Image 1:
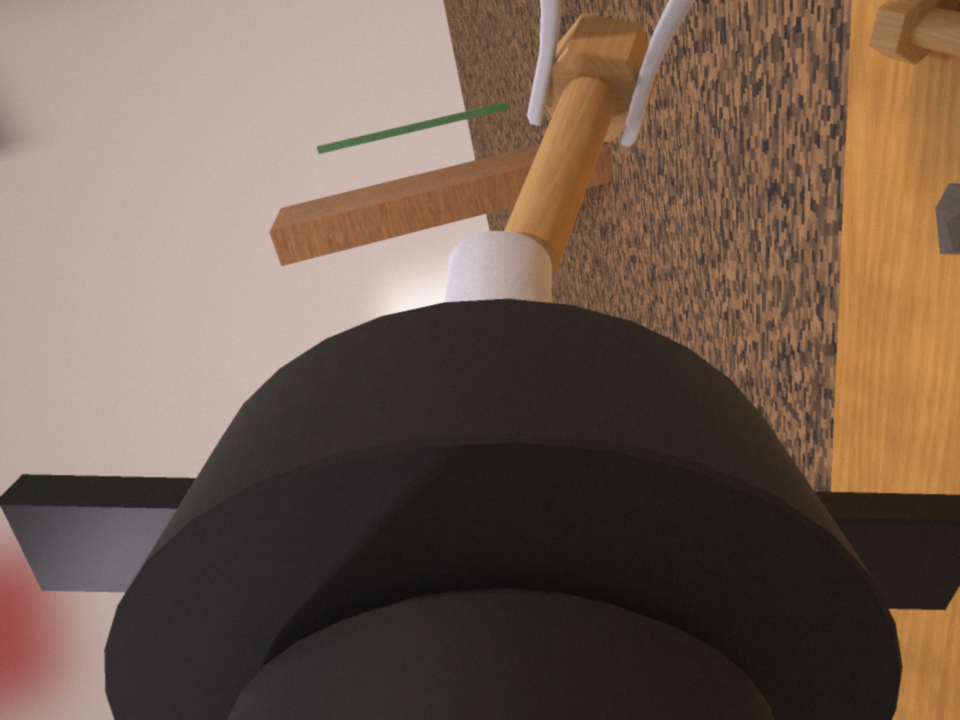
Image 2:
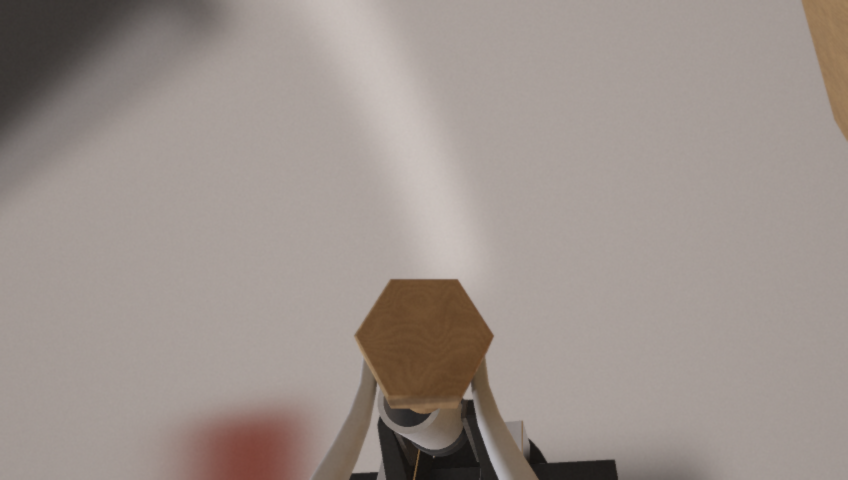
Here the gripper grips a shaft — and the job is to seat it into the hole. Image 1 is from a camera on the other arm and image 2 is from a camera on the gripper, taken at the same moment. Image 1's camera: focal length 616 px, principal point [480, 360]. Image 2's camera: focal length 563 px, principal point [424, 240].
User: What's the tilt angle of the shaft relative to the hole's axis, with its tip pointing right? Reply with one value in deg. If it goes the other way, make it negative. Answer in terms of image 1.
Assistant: -17
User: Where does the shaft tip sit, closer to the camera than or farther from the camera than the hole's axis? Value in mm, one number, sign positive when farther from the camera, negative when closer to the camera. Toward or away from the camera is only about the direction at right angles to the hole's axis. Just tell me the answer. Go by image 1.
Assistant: 1.3
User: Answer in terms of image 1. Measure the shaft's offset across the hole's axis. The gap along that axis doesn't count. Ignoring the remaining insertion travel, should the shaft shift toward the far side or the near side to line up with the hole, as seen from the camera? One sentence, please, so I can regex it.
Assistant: It should shift toward the near side.
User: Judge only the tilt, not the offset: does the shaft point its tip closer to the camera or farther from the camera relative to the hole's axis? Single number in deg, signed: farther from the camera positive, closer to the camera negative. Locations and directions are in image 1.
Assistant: 4
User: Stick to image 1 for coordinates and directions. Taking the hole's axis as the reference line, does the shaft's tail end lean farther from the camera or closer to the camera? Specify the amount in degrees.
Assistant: Closer, 4°
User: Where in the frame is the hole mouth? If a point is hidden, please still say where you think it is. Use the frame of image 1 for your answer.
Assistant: [499, 266]
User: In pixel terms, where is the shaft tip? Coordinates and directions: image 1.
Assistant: [526, 260]
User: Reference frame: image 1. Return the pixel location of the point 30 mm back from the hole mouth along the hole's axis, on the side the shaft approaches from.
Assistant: [504, 176]
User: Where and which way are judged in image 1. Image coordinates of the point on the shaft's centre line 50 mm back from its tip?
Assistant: [582, 116]
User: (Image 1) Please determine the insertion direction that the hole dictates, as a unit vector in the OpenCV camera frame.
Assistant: [-0.05, 0.85, -0.52]
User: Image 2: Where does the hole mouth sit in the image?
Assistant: [409, 398]
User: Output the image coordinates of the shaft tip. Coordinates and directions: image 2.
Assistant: [423, 391]
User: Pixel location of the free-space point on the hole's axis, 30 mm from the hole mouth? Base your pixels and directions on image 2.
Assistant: [379, 375]
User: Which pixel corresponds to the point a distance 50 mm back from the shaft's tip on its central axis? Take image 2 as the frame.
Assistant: [423, 358]
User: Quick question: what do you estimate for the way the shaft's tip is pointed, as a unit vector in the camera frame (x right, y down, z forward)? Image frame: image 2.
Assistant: [0.00, 0.42, 0.91]
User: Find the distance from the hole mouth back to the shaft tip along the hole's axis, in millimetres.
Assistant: 3.4 mm
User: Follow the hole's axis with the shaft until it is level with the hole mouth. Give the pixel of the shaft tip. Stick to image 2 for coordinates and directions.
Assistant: [426, 393]
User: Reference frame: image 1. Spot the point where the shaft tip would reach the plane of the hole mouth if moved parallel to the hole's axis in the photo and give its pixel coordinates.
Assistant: [526, 271]
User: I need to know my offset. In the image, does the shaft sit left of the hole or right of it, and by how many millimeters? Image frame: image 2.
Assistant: Right of it, 6.3 mm
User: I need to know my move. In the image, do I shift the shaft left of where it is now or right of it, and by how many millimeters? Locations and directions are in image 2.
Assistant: Left of it, 6.3 mm
